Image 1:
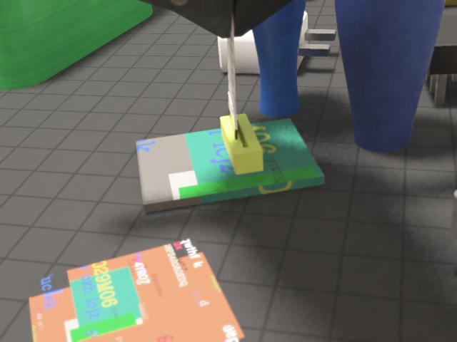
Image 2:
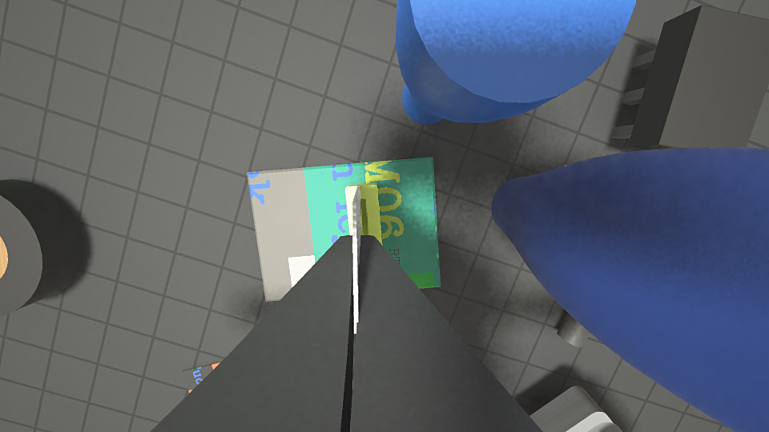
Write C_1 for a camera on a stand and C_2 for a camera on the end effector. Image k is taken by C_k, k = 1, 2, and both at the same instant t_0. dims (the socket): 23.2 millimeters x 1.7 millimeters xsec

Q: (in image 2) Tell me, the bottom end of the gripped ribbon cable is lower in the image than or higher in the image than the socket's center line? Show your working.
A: Tip at [358, 219], socket at [365, 233]
Gap along the axis ≈ 0.5 mm
Pushed straight in, it lands at [358, 218]
Its miss has a component of 14.3 px toward the top of the picture
Scale that way ≈ 2.94 px/mm
Offset = 14.3 / 2.94 = 4.9 mm
Final answer: Higher
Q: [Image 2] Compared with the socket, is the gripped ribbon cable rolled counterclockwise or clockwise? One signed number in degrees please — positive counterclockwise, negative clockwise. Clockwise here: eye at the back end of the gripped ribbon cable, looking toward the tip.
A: -4
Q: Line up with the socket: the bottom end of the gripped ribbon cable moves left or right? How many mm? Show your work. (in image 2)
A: Tip at [358, 219], socket at [365, 233]
Gap along the axis ≈ 0.5 mm
Pushed straight in, it lands at [358, 218]
Its miss has a component of 6.5 px left
Scale that way ≈ 3.0 px/mm
Offset = 6.5 / 3.0 = 2.2 mm
Final answer: Right, 2.2 mm
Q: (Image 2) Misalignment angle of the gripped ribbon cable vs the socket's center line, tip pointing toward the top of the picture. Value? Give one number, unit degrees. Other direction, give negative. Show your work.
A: Tip at [358, 219]
50 mm back along its center line: [356, 257]
If it were straight, that would be at [344, 265]
The difference has a component of 7.3 px toward the top of the picture
At about 5.11 px/mm, that's 7.3 / 5.11 = 1.4 mm
Its back end leans asin(1.4 / 50) = 2° that way, so its tip points toward the bottom of the picture
Final answer: -2
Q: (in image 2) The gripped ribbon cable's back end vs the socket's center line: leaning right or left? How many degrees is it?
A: Right, 3°
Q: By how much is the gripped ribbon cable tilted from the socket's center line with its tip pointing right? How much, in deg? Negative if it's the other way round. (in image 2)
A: -3
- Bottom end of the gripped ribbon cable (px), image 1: [233, 126]
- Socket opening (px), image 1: [240, 132]
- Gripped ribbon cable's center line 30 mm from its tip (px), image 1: [230, 52]
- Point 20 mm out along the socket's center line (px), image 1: [236, 84]
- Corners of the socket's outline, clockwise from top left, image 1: [232, 120], [236, 119], [248, 146], [243, 147]
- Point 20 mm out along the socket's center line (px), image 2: [362, 248]
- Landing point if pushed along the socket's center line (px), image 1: [233, 127]
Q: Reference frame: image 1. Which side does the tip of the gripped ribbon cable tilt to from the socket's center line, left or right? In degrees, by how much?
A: Left, 2°
